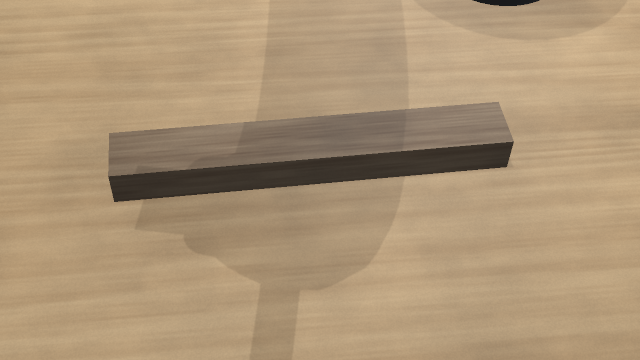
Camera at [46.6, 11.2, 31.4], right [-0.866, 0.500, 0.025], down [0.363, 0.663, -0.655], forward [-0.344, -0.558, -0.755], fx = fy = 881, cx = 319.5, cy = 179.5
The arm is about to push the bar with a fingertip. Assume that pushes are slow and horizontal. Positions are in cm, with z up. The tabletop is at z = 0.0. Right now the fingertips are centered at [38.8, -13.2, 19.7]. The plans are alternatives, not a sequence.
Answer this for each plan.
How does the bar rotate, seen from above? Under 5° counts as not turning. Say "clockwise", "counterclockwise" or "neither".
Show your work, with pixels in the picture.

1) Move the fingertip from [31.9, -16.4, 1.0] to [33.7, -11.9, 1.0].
Center of mass: [311, 150]
Path: [283, 103] to [295, 178]
Looking along the push, its line passes 1.0 cm right of the center of mass.
Pushing on the right turns it counterclockwise.
Answer: counterclockwise

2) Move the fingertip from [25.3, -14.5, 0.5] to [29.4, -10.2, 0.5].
Center of mass: [311, 150]
Path: [414, 90] to [393, 176]
Looking along the push, its line passes 4.0 cm left of the center of mass.
Pushing on the left turns it clockwise.
Answer: clockwise

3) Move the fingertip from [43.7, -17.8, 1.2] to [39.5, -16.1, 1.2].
Center of mass: [311, 150]
Path: [40, 168] to [141, 160]
The line of the push goes through the center of mass.
That leaves almost no lever to turn it.
Answer: neither
